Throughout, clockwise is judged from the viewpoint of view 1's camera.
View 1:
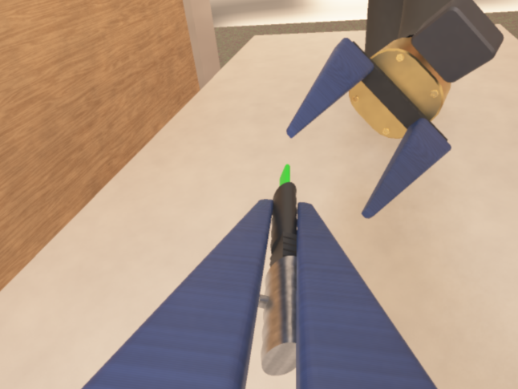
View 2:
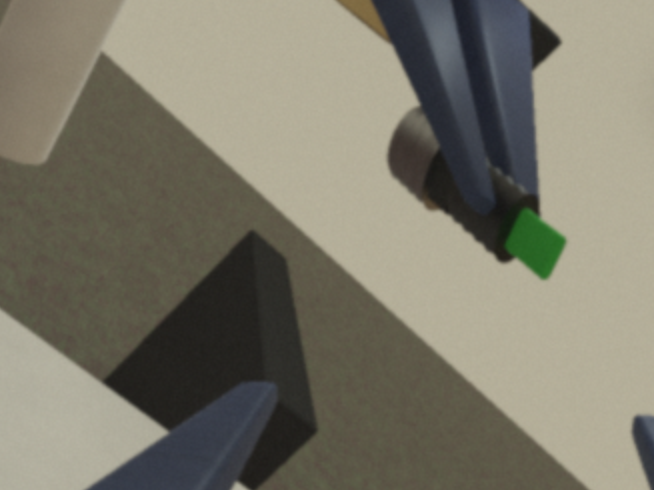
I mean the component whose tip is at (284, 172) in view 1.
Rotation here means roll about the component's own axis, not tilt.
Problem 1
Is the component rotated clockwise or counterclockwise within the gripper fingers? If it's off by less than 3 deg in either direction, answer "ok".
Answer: Clockwise
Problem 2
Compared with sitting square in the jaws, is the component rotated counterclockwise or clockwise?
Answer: Clockwise
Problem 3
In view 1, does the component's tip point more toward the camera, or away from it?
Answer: Away
